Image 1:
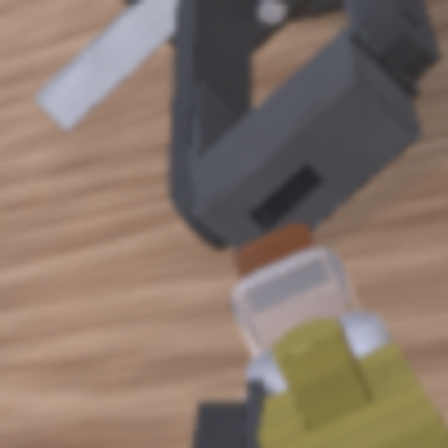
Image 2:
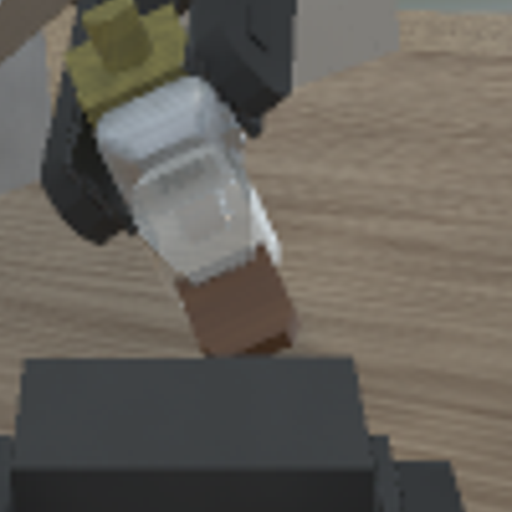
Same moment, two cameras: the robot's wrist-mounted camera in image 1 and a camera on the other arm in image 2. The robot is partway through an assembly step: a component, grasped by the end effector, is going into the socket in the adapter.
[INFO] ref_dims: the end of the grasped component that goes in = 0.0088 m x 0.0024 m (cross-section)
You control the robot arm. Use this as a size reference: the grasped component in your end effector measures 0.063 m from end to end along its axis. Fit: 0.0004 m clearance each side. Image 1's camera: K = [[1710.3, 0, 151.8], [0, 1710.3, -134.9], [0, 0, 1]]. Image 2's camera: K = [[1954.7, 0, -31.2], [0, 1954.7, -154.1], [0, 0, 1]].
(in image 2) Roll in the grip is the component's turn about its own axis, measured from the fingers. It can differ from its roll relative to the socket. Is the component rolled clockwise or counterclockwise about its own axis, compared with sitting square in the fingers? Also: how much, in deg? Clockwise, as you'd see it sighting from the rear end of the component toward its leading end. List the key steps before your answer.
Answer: Across its leading end, its midline runs from (227, 366) to (289, 338)
Square in the fingers, that would run from (233, 375) to (282, 329)
So it's rolled about 21° counterclockwise
Answer: 21 deg counterclockwise
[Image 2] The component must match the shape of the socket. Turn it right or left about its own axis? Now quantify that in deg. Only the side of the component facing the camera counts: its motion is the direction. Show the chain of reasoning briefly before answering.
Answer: Across its leading end, its midline runs from (227, 366) to (289, 338)
Matched to the socket, that would run from (224, 355) to (291, 349)
So it's rolled about 21° left
Answer: 21 deg right
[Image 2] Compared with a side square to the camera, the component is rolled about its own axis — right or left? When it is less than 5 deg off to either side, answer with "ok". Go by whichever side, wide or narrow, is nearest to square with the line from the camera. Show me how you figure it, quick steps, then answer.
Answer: Across its leading end, its midline runs from (227, 366) to (289, 338)
Square to the camera, that would run from (226, 365) to (289, 339)
So it's rolled about 2° left
Answer: ok
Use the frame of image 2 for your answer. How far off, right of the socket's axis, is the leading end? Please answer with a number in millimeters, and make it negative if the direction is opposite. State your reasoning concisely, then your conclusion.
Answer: Leading end at (258, 352), socket at (234, 416)
Gap along the axis ≈ 8.8 mm
Pushed straight in, it lands at (263, 410)
Its miss has a component of 30.2 px right
Scale that way ≈ 12.71 px/mm
Offset = 30.2 / 12.71 = 2.4 mm
Answer: 2.4
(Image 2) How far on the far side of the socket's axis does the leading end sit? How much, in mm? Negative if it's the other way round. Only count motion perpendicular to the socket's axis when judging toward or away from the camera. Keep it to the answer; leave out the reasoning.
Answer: -0.5
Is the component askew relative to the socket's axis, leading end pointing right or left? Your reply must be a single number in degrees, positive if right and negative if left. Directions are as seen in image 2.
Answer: 10
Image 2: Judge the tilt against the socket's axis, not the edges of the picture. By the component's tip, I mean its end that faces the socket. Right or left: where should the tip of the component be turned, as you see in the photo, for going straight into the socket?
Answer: left
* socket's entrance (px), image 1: (286, 198)
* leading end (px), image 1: (269, 241)
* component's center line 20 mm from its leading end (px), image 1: (296, 307)
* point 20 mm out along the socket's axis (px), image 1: (291, 278)
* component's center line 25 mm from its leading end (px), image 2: (200, 217)
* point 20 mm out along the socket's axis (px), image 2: (225, 292)
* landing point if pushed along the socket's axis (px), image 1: (268, 207)
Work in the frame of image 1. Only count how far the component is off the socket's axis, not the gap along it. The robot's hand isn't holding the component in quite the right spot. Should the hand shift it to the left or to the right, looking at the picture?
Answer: It should shift it to the right.
